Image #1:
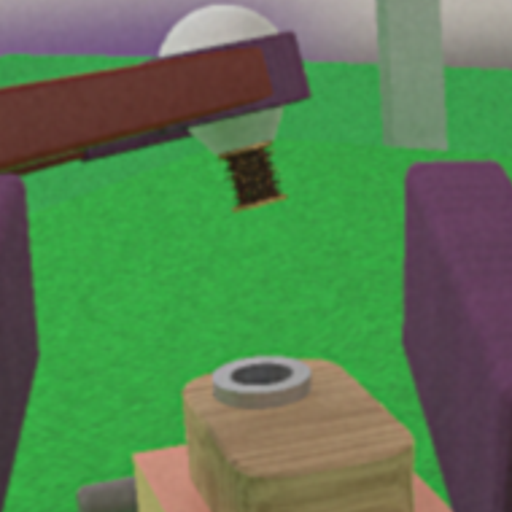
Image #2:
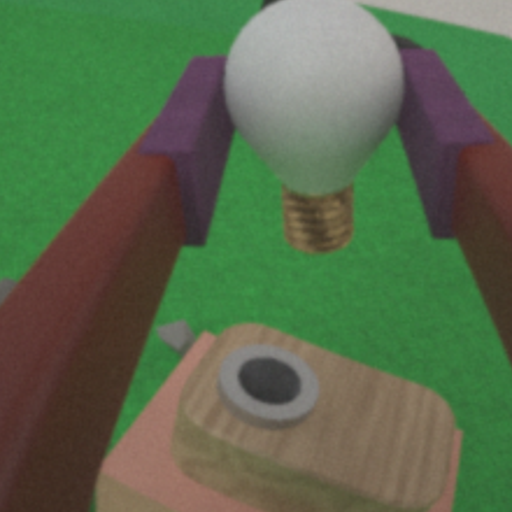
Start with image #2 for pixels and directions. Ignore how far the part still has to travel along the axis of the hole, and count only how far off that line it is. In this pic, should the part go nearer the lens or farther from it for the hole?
Nearer
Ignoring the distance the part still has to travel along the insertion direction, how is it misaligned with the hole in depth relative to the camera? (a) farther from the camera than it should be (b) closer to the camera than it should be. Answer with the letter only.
a
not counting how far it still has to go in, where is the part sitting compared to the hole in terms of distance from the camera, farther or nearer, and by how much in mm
farther, 3 mm
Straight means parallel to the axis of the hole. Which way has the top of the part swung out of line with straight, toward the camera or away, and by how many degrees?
Toward the camera, 5°
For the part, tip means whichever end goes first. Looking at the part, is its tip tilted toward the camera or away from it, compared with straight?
away
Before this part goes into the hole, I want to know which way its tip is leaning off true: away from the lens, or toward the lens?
Away from the lens
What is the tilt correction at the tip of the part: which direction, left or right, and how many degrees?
Left, 16°
